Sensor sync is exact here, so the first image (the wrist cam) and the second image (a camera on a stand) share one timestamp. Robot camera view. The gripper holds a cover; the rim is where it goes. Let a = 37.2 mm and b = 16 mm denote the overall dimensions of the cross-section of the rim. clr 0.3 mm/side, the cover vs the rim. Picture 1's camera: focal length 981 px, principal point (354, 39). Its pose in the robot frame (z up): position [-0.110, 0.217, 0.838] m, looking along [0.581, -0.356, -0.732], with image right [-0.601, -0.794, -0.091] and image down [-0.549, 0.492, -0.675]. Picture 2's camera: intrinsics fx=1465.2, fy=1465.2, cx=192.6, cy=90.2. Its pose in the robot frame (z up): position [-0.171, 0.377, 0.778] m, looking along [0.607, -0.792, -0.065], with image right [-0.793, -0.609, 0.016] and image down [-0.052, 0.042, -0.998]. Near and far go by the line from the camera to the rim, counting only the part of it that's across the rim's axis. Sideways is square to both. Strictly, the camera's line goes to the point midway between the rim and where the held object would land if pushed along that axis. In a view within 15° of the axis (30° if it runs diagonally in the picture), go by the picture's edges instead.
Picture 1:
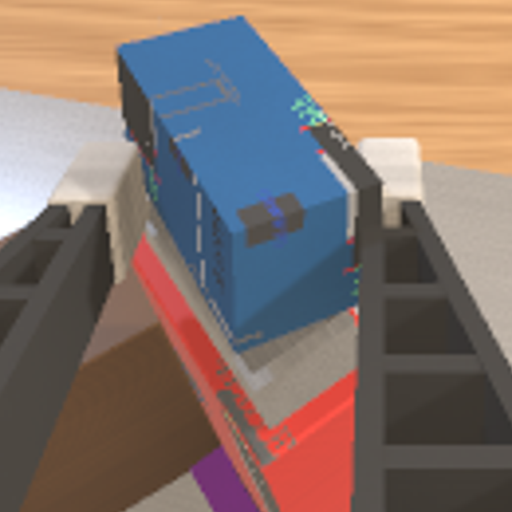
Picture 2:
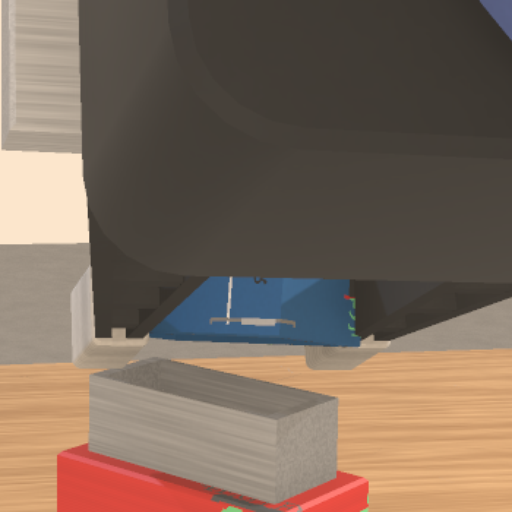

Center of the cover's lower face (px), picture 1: (241, 223)
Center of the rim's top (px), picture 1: (235, 256)
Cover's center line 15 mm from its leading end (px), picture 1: (238, 138)
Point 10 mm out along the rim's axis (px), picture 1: (221, 218)
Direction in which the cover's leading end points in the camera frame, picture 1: [-0.04, 0.84, 0.55]
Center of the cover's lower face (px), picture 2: (222, 339)
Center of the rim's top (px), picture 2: (210, 385)
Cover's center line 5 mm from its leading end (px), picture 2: (224, 307)
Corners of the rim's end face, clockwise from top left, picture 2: (89, 374), (154, 356), (338, 397), (276, 419)
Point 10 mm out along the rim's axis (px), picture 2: (211, 322)
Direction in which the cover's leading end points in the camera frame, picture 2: [-0.08, 0.98, -0.21]
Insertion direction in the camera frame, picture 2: [-0.02, 1.00, 0.07]
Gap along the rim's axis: 7.1 mm
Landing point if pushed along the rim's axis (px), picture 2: (221, 383)
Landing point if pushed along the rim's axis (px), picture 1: (249, 250)
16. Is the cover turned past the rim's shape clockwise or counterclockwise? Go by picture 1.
clockwise
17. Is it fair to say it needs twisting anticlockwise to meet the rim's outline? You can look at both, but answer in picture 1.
Yes
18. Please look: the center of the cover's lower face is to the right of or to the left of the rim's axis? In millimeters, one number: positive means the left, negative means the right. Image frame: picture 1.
-2.2
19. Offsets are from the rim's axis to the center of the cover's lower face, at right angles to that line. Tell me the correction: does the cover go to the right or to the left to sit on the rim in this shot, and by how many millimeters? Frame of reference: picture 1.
To the left, 2.2 millimeters
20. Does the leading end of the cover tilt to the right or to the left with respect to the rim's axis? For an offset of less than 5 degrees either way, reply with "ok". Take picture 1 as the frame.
Left
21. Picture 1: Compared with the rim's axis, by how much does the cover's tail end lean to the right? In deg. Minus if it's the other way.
+12
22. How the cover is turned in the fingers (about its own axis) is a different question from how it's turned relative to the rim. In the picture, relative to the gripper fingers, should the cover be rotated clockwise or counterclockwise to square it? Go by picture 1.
It should be rotated clockwise.
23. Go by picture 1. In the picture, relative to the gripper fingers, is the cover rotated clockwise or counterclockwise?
It's rotated counterclockwise.
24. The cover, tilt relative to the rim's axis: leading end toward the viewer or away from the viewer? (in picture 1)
Toward
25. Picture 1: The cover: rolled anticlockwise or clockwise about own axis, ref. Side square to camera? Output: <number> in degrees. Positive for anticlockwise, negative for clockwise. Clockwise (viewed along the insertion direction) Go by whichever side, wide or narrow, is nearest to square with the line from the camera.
+23
